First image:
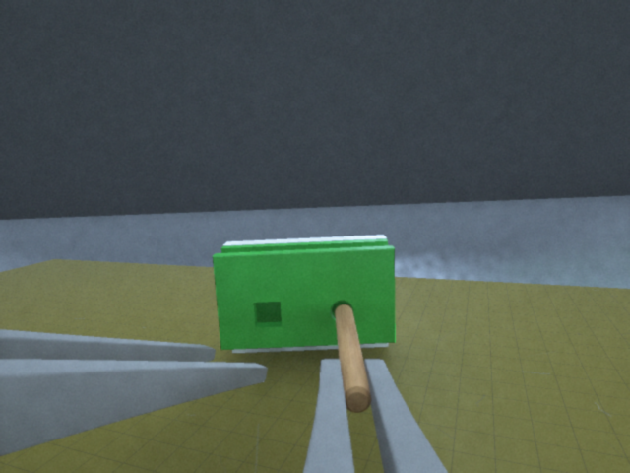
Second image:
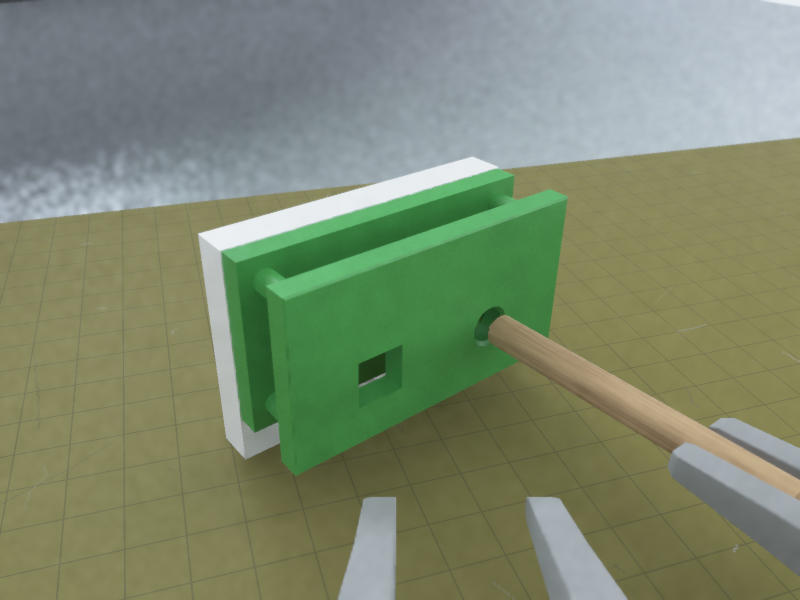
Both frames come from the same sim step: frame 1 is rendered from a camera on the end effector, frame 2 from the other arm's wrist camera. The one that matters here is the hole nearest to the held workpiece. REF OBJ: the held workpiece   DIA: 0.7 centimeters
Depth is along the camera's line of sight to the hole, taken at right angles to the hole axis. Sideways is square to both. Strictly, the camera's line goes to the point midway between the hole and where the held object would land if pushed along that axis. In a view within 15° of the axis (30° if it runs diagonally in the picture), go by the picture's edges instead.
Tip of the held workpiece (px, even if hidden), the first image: [343, 312]
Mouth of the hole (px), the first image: [341, 311]
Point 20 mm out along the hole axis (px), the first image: [345, 330]
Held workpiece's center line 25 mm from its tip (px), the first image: [347, 336]
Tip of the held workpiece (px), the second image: [496, 328]
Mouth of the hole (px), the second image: [489, 326]
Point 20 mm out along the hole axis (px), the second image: [560, 369]
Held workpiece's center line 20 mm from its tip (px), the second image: [567, 369]
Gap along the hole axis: 0.14 cm
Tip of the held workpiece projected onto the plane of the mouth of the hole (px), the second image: [491, 325]
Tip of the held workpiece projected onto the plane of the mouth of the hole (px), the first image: [343, 311]
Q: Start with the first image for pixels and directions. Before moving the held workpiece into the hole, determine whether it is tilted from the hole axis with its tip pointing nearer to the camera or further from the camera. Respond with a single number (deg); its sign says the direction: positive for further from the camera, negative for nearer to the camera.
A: 1
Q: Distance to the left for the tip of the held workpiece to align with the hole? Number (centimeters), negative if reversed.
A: 0.07
